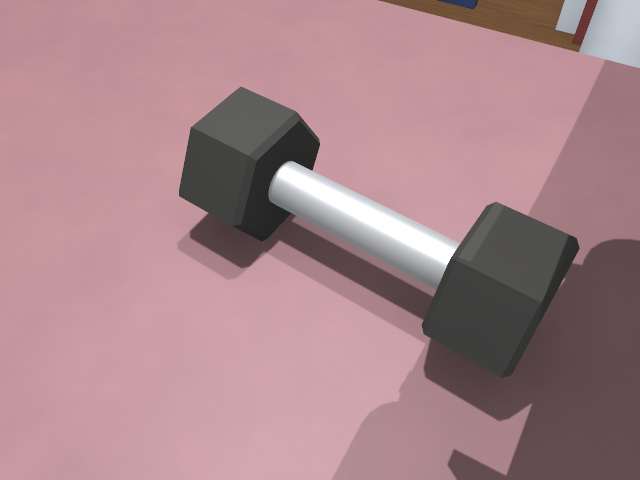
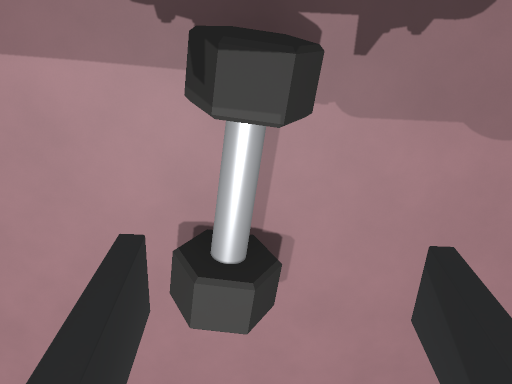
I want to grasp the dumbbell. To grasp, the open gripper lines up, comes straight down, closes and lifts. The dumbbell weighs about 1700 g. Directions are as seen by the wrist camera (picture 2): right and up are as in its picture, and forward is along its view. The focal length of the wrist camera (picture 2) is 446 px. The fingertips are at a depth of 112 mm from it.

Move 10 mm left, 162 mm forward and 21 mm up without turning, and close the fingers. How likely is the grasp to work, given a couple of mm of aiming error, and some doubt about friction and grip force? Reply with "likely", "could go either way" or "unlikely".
unlikely
